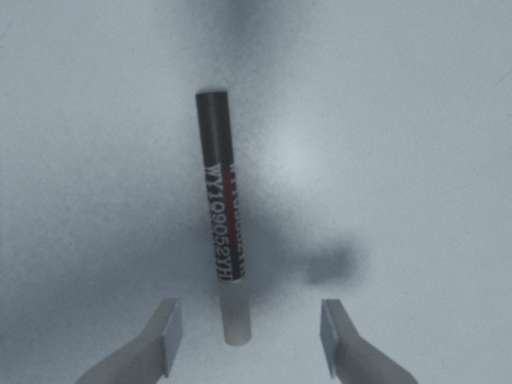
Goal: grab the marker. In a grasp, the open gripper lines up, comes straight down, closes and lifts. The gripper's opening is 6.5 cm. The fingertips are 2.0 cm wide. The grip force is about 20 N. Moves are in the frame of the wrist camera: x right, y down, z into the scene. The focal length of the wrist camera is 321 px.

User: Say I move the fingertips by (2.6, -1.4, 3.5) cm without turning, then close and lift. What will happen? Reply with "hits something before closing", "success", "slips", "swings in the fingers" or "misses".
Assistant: hits something before closing

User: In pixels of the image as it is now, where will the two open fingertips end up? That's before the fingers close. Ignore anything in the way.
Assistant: (240, 269) and (353, 269)

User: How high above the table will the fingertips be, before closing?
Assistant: 0.4 cm
